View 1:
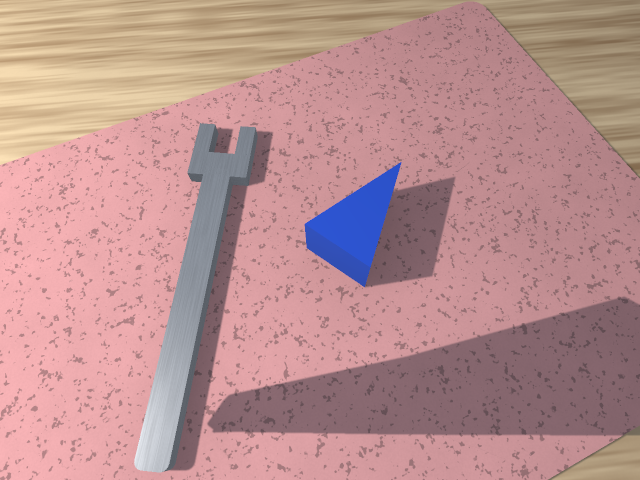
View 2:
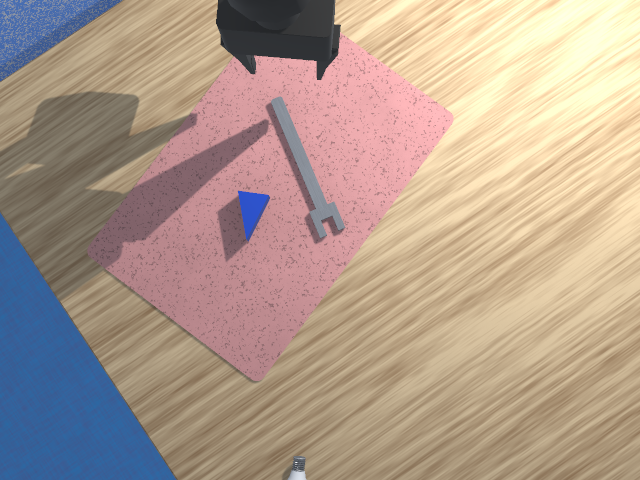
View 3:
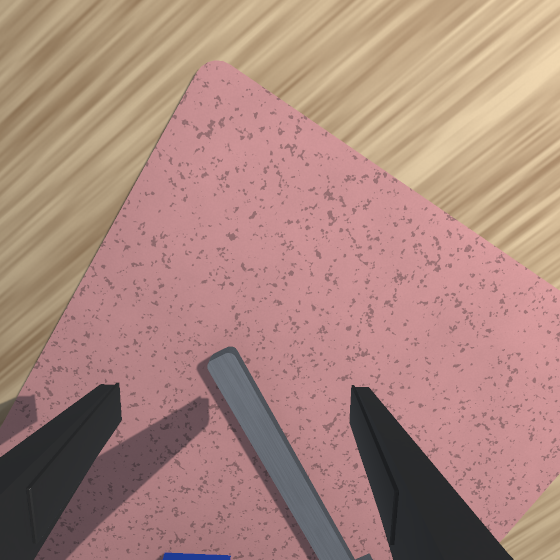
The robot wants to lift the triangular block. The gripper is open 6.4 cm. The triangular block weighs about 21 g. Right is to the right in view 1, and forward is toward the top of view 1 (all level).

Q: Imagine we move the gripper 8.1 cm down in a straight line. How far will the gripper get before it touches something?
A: About 7.2 cm
